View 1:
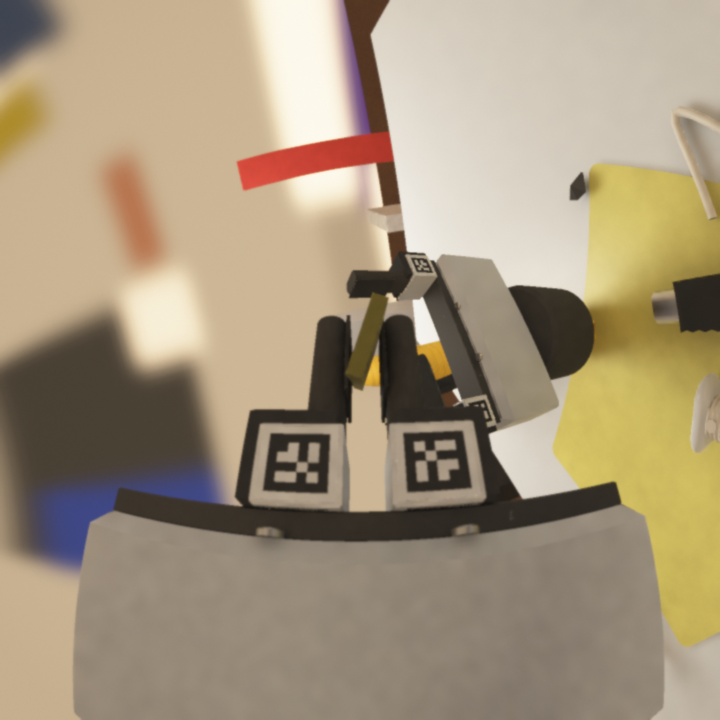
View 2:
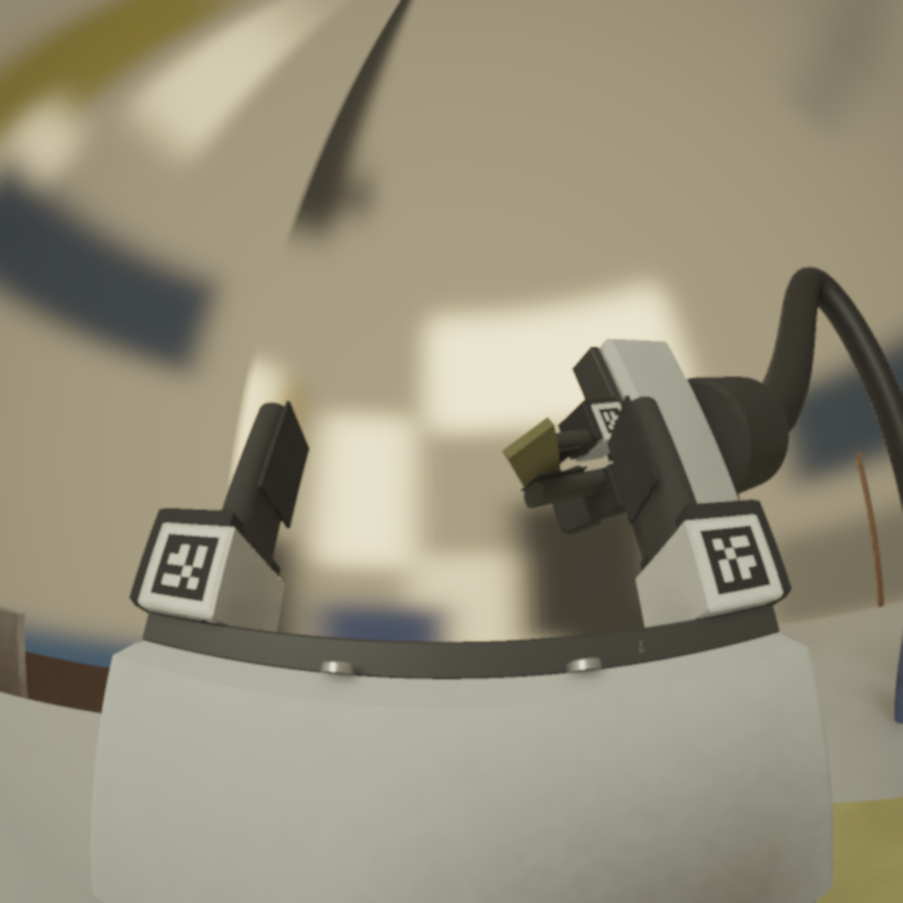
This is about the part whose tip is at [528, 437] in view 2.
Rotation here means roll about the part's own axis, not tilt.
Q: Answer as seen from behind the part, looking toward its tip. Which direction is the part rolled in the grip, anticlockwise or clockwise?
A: Clockwise
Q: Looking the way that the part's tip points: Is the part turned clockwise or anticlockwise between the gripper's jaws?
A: Clockwise
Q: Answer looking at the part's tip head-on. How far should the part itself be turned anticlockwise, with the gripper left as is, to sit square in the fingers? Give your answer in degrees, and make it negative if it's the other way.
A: -19
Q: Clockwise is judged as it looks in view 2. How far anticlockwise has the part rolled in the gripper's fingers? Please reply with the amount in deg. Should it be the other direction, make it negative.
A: 19
